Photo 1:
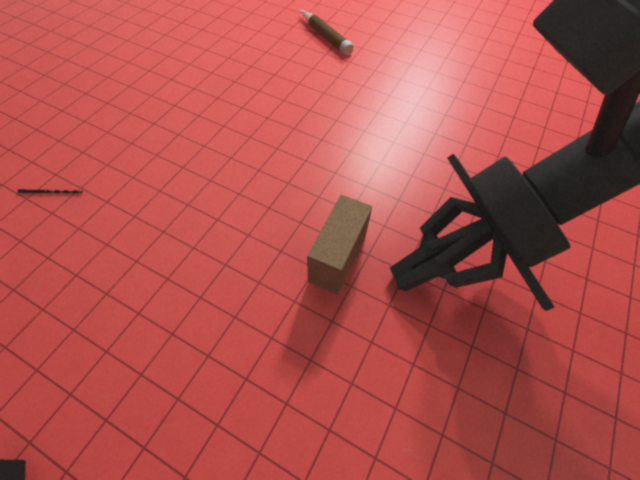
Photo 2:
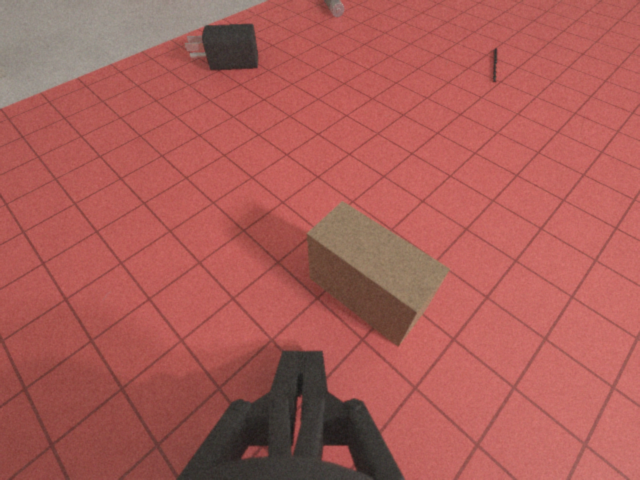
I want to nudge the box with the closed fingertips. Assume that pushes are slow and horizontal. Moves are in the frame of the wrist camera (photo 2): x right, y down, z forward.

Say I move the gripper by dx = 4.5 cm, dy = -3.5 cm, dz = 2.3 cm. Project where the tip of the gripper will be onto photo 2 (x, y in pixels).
(386, 284)

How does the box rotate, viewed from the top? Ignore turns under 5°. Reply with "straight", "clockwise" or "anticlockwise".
anticlockwise

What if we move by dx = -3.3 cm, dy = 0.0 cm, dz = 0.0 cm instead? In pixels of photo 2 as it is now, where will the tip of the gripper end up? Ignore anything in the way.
(235, 362)

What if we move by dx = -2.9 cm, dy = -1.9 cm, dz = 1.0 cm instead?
(248, 318)
